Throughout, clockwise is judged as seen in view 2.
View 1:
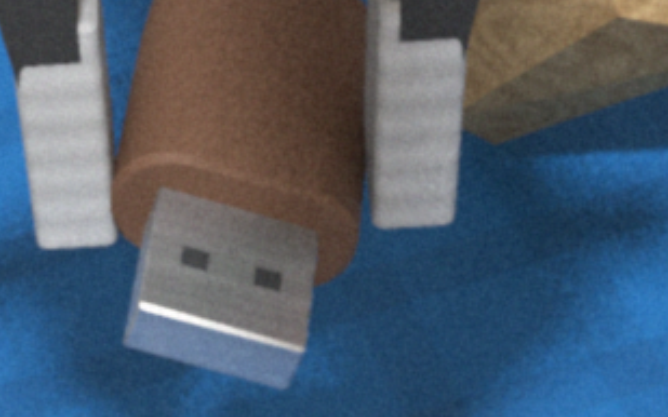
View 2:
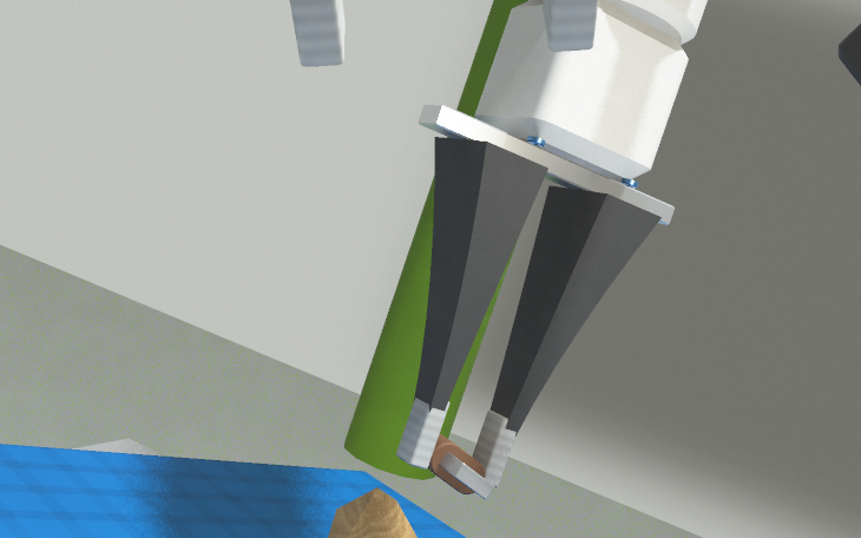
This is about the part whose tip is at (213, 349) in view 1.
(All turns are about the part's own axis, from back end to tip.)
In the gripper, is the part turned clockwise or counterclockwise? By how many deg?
18 deg clockwise
